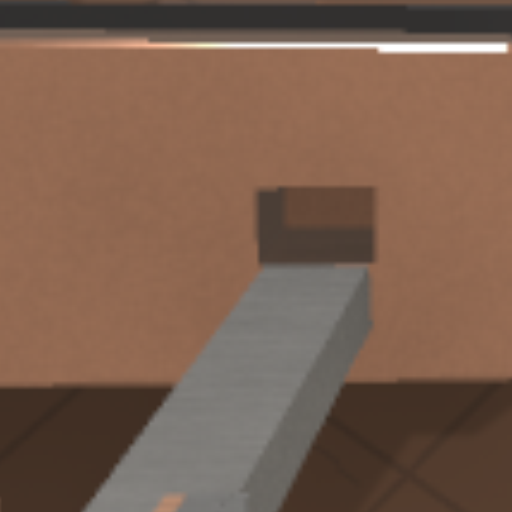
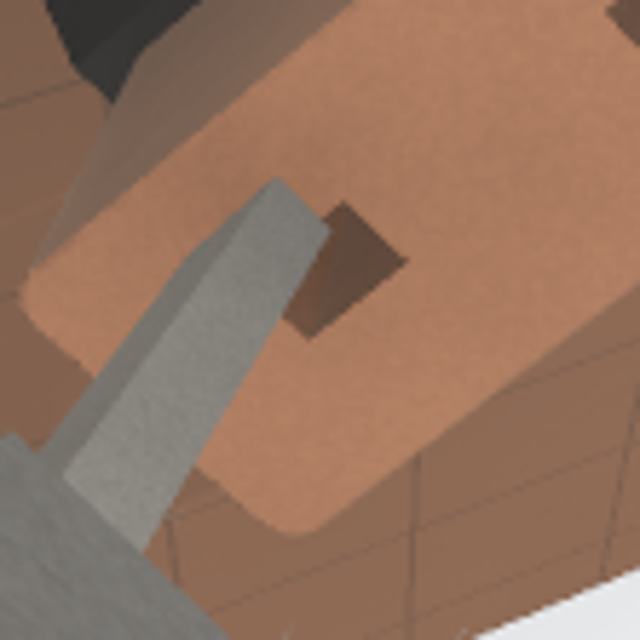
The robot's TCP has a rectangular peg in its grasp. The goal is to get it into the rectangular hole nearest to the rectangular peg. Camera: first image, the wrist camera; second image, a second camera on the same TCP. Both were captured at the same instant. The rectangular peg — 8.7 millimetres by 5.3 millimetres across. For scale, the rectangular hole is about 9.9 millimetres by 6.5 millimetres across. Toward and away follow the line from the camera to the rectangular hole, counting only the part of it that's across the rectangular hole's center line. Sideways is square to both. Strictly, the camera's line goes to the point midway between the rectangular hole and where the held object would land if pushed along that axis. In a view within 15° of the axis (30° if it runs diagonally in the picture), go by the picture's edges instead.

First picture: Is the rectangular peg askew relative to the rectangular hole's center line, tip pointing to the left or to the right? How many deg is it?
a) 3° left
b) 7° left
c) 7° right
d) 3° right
c
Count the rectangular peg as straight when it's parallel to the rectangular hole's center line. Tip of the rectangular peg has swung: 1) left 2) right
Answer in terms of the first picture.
2
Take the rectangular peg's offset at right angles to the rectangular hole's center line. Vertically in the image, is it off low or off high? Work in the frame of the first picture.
Low
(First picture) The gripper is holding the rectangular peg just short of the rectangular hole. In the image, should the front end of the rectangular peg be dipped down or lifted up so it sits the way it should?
down
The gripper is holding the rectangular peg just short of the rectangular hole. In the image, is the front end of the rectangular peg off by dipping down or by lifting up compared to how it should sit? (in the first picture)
up
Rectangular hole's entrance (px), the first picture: (316, 226)
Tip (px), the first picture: (319, 295)
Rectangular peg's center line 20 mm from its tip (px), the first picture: (269, 376)
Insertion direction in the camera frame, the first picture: [-0.13, -0.10, 0.99]
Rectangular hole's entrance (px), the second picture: (326, 271)
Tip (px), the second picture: (260, 241)
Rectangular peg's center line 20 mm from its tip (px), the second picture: (197, 334)
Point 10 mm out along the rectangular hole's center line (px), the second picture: (305, 342)
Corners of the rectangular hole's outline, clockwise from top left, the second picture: (243, 281), (343, 200), (408, 262), (308, 341)
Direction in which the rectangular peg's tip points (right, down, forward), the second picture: [-0.02, -0.26, 0.97]
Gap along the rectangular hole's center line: 3 mm
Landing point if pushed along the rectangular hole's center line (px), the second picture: (266, 222)
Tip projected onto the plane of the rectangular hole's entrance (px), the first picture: (321, 290)
